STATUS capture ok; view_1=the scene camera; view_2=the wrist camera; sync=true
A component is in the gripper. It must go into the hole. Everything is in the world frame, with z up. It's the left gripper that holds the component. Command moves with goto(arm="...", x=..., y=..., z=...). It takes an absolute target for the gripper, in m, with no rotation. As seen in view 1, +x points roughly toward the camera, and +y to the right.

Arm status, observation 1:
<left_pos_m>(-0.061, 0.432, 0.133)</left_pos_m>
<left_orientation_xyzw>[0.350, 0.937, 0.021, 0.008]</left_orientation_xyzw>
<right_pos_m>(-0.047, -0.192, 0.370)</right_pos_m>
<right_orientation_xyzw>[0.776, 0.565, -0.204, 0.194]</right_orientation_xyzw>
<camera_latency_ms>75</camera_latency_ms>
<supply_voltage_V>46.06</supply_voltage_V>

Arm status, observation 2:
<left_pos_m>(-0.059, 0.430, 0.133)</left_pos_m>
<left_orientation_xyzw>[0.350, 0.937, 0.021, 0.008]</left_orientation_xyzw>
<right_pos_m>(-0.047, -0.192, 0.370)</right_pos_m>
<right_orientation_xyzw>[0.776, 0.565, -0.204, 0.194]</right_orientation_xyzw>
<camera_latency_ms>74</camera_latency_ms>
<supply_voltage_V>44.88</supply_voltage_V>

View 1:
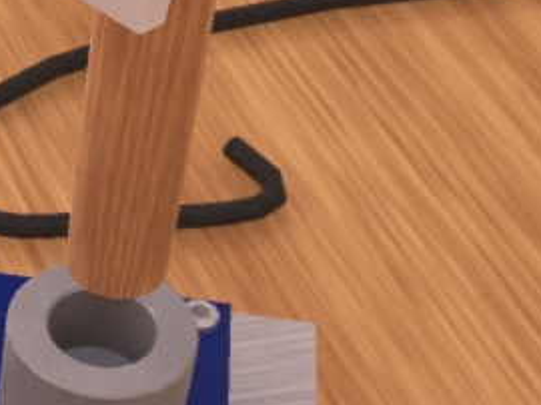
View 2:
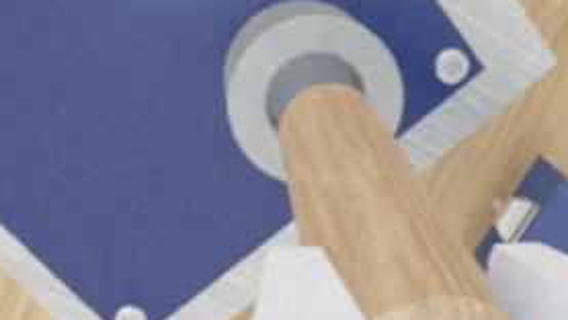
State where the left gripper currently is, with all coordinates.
(-0.059, 0.430, 0.133)
